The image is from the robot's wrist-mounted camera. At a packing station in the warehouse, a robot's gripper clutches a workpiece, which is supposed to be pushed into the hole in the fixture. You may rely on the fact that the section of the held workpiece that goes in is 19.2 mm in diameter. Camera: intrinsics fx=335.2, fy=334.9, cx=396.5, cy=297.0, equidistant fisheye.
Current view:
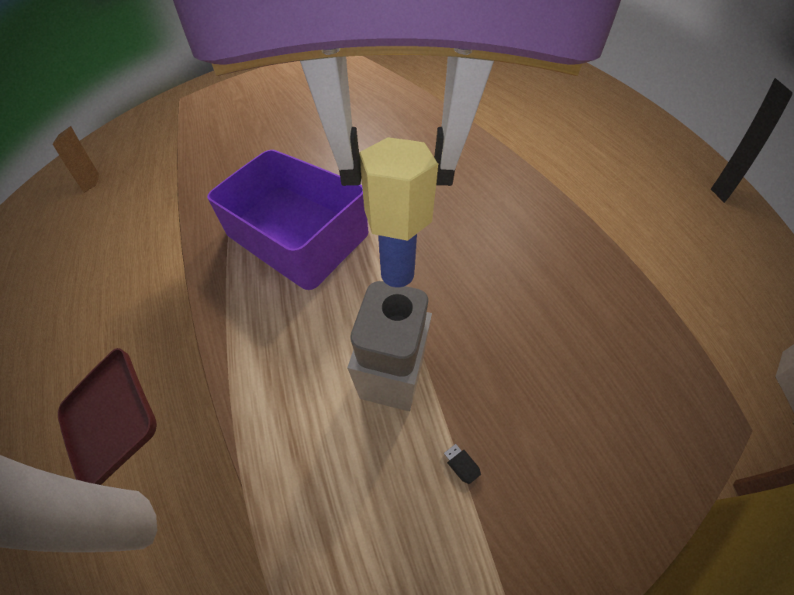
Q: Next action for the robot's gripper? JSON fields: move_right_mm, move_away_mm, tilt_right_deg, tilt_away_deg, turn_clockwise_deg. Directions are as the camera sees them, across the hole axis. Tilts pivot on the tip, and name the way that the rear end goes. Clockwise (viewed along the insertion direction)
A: {"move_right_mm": -0.1, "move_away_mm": -0.6, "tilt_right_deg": 0, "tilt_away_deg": 0, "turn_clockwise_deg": 0}
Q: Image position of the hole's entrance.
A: (397, 307)
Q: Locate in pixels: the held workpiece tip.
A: (397, 275)
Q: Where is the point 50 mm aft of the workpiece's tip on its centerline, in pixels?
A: (397, 212)
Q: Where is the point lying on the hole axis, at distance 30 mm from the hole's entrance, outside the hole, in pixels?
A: (397, 281)
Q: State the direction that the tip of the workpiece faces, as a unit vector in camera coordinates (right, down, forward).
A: [0.00, 0.53, 0.85]
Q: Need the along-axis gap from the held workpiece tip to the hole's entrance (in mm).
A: 35.3 mm
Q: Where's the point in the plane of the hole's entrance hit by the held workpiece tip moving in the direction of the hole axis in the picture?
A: (397, 306)
